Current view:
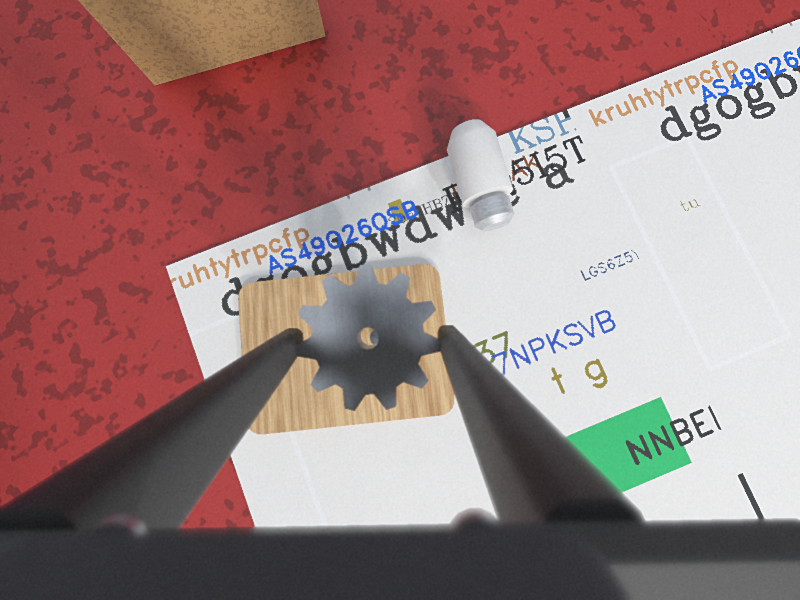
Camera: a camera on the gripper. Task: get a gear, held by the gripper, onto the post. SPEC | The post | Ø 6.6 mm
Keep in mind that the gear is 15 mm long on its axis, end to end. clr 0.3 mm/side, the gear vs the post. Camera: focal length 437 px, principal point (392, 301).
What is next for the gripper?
Tilt the gear's rear end 6° toward the top of the picture, pivoting on its leading end. Shift the gear 2.1 mm right. Then guide it straight on.
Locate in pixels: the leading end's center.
(370, 335)
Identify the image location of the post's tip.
(377, 337)
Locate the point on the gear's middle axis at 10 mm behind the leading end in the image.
(368, 337)
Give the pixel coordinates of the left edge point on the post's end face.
(369, 337)
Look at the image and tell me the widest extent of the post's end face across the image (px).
16 px
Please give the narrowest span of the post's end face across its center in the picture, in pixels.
16 px
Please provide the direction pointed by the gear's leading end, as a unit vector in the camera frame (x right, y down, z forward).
[0.01, 0.01, 1.00]
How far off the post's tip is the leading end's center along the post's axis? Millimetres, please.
Hard to tell from nearly end-on: roughly 8 to 26 mm. A look from the side would help.
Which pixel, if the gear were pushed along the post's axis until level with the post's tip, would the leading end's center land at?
(372, 336)
